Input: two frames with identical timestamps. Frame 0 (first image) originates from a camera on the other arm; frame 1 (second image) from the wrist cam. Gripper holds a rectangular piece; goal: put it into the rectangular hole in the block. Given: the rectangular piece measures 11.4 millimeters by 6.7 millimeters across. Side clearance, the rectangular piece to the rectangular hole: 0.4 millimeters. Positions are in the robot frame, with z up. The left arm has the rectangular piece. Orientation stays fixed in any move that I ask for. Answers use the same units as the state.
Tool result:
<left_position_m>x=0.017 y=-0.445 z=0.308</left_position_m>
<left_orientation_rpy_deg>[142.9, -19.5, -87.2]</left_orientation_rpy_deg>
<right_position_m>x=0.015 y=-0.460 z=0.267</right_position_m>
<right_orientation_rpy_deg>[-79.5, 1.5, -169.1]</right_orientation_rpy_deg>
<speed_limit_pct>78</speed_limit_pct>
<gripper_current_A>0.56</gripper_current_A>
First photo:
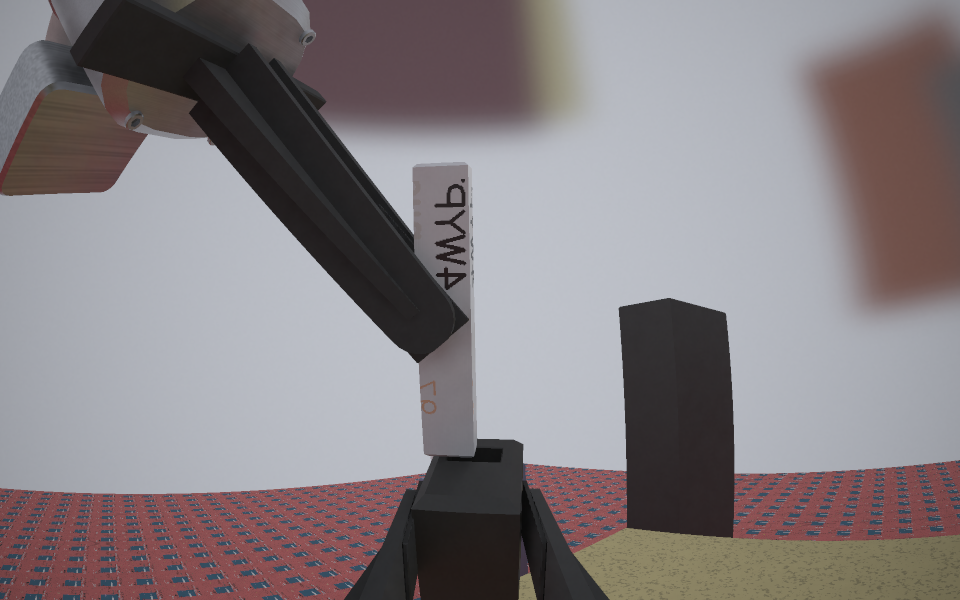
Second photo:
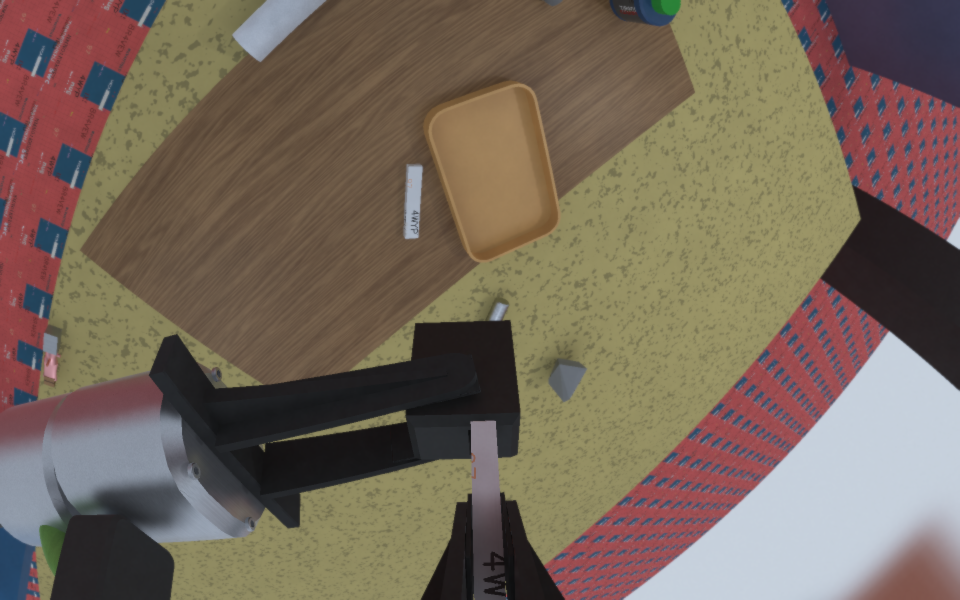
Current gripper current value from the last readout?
0.56 A
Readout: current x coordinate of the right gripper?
0.015
